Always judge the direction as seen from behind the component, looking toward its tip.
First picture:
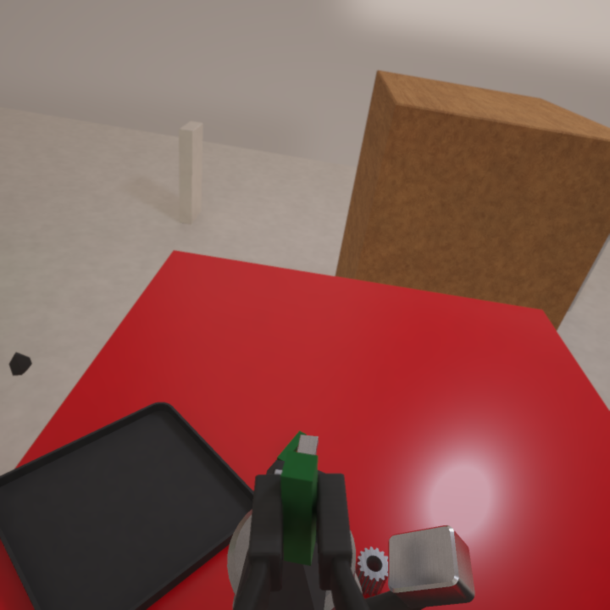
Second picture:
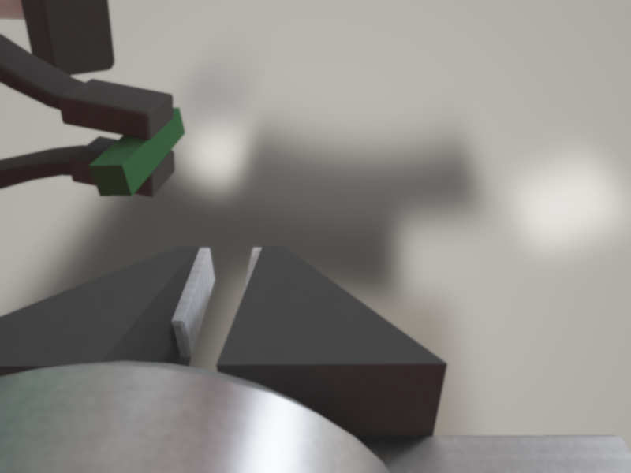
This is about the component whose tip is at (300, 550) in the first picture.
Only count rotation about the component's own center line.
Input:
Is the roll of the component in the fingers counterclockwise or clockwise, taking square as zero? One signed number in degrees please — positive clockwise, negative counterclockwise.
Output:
12.2

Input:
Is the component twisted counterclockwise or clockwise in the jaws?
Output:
clockwise

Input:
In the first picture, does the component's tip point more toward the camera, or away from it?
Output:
away
